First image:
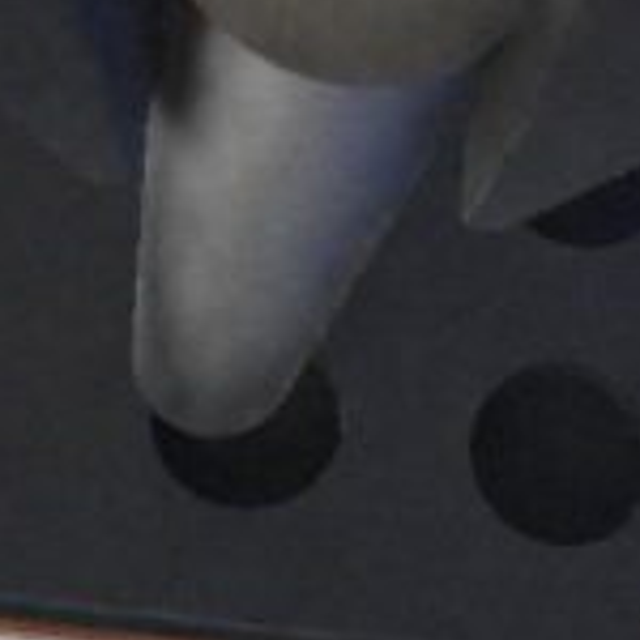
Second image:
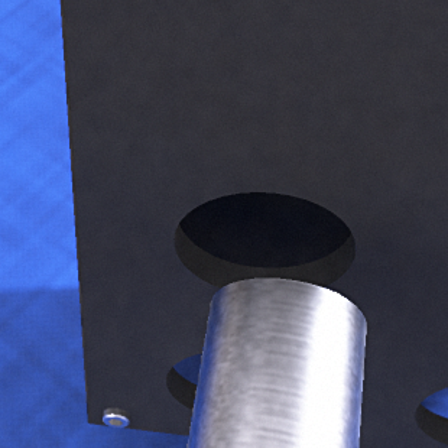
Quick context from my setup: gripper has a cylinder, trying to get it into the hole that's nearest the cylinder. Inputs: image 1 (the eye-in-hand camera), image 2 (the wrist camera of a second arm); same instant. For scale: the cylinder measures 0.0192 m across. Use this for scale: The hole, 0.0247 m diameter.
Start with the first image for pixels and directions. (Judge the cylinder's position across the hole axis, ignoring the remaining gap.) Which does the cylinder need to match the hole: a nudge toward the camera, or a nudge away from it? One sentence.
It needs a nudge toward the camera.
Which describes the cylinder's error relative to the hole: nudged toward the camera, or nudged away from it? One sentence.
It's nudged away from the camera.
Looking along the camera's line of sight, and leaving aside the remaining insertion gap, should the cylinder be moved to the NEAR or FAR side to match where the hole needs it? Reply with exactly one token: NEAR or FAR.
NEAR
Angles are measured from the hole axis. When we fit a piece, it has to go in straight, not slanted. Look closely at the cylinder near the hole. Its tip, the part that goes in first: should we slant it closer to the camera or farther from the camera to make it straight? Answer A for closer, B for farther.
A
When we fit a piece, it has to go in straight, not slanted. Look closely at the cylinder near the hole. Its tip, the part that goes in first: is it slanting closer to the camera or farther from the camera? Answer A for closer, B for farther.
B
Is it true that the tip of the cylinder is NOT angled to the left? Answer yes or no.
no
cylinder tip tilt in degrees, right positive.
-5
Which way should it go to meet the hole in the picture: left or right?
Right
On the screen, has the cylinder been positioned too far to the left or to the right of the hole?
It has been positioned too far to the left.
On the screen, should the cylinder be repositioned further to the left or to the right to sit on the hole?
It should be repositioned further to the right.
